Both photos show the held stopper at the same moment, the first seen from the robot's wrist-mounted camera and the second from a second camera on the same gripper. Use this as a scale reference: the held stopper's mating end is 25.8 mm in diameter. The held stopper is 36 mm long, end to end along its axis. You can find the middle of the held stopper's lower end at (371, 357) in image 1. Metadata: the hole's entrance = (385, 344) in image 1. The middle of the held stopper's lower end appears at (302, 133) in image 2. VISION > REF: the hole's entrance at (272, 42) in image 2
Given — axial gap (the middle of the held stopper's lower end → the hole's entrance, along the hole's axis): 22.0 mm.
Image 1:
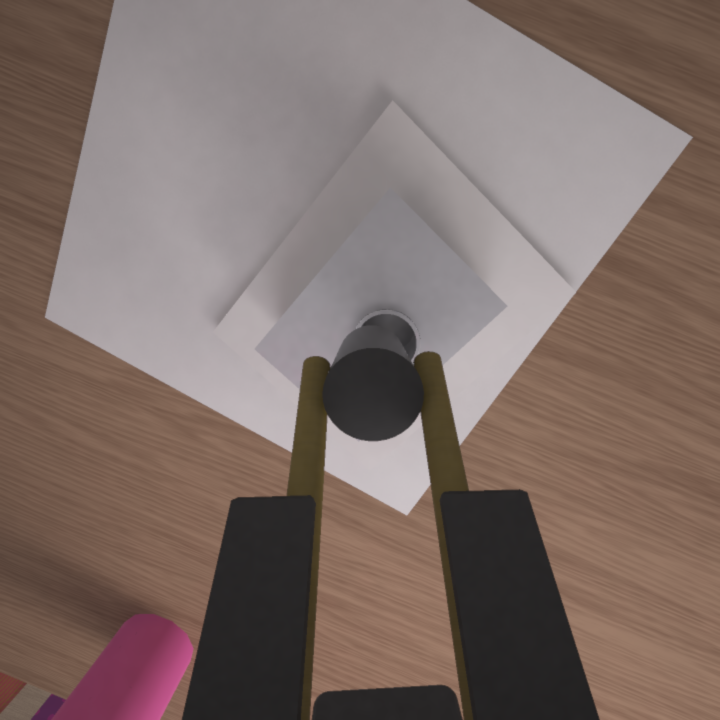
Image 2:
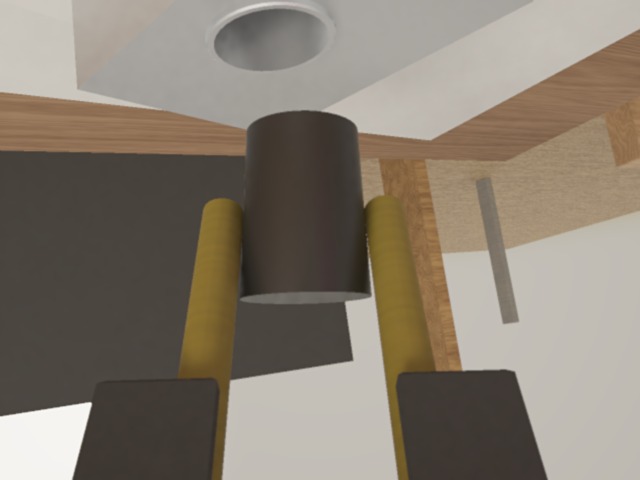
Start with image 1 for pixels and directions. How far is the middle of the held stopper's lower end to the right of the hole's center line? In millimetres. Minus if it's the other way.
-4.0

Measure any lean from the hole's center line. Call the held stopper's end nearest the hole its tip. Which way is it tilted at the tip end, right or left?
left

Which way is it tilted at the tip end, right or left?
left
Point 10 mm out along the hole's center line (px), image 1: (384, 350)
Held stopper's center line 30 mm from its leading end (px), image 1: (372, 387)
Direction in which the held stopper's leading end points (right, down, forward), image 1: [0.02, -0.29, 0.96]
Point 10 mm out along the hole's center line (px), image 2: (277, 83)
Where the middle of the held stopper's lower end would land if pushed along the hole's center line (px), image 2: (289, 42)
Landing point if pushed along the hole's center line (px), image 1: (376, 343)

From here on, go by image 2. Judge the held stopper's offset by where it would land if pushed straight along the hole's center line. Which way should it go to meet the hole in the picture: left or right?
Left

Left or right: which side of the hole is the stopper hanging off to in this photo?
right

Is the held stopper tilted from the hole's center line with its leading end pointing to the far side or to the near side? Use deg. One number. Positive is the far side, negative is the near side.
0.4

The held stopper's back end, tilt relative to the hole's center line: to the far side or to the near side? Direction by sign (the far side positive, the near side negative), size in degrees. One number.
-0.4
